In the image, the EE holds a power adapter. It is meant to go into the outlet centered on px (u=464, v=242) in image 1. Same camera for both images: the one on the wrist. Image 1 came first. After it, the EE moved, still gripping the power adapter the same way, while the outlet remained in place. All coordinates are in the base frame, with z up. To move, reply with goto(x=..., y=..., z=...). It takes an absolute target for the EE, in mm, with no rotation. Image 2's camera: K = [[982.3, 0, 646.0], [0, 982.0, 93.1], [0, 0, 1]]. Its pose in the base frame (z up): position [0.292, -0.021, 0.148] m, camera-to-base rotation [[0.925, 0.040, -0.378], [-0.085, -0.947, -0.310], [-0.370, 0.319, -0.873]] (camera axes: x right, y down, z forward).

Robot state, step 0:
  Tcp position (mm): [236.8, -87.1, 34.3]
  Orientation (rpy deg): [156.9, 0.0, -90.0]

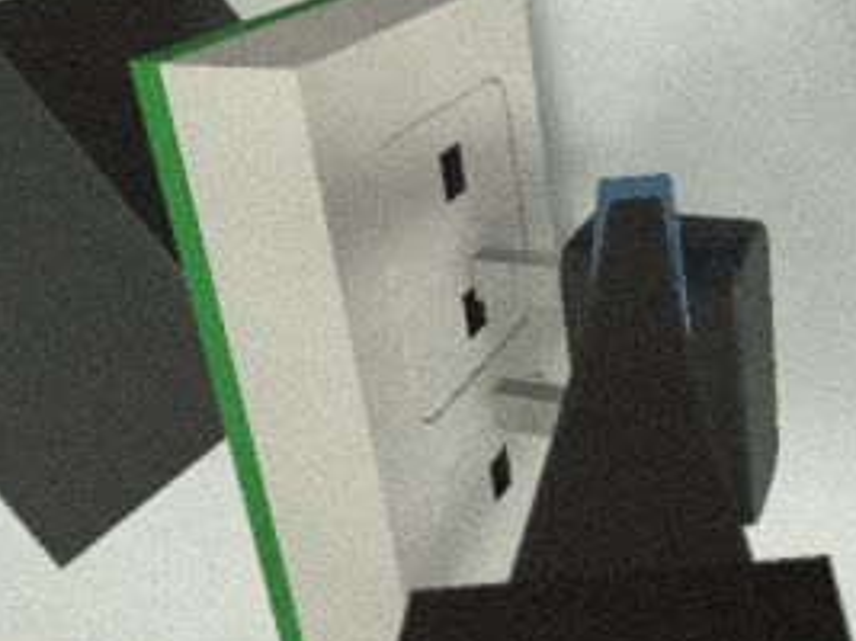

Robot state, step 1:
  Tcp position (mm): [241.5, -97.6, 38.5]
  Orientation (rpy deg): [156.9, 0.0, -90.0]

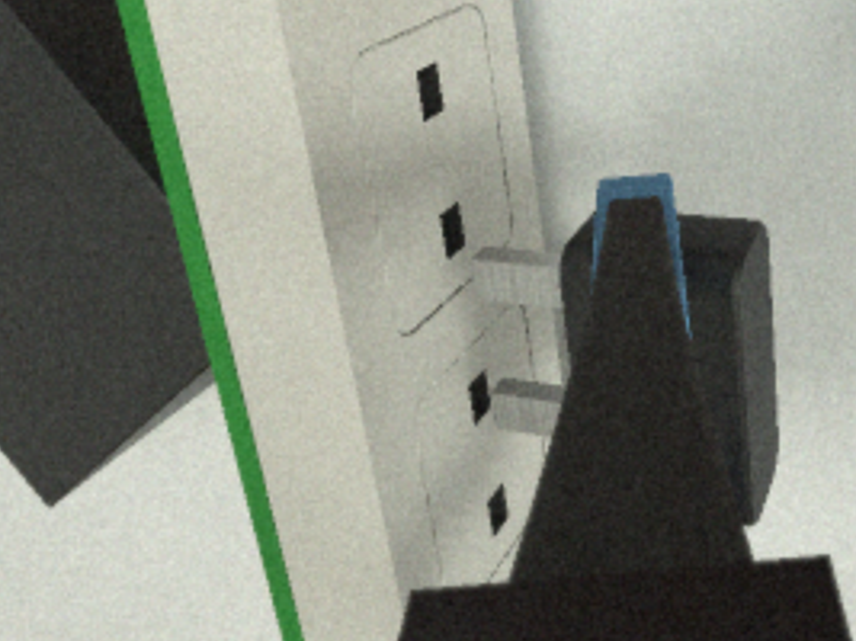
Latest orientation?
[156.9, 0.0, -90.0]
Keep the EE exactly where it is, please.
goto(x=241.5, y=-97.6, z=38.5)
